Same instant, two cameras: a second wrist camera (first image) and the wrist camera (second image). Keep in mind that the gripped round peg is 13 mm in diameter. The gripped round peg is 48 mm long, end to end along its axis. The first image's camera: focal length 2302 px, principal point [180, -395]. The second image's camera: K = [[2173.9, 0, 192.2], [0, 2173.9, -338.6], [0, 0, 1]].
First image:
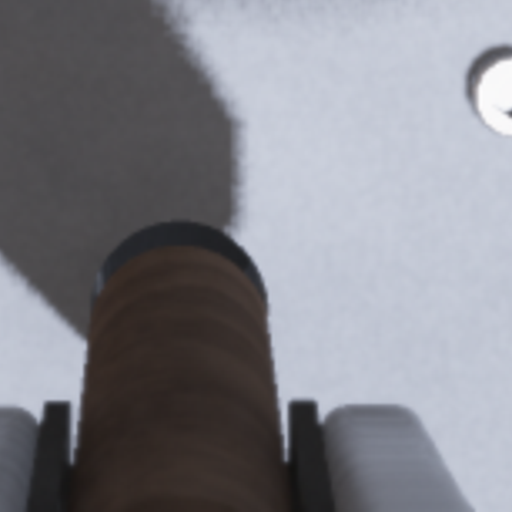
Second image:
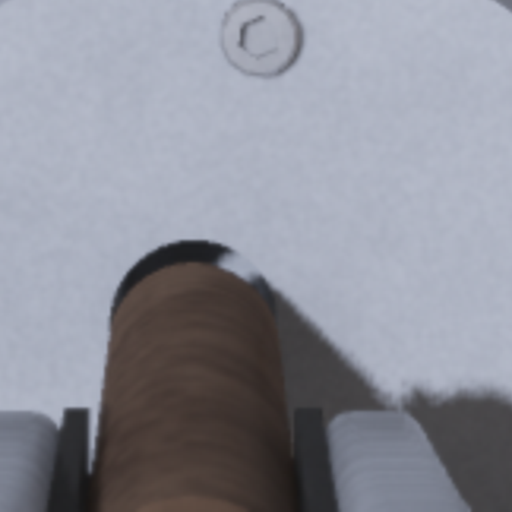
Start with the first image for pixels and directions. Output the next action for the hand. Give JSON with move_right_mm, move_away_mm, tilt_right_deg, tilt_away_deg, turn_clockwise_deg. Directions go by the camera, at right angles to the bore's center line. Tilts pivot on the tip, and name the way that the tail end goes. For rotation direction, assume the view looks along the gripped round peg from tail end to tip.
{"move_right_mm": 0.0, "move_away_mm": 0.0, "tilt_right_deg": 0, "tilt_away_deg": 0, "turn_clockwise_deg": 0}
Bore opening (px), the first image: [179, 311]
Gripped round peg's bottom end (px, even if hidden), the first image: [179, 332]
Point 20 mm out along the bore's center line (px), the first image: [179, 404]
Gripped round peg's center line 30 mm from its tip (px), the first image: [180, 494]
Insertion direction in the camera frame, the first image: [0.00, 0.00, 1.00]
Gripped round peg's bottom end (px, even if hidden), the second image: [194, 344]
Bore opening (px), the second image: [194, 324]
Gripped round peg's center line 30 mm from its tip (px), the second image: [193, 495]
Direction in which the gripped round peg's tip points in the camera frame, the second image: [0.00, 0.00, 1.00]
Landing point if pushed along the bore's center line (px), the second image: [194, 324]
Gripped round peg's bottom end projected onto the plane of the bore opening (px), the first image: [179, 310]
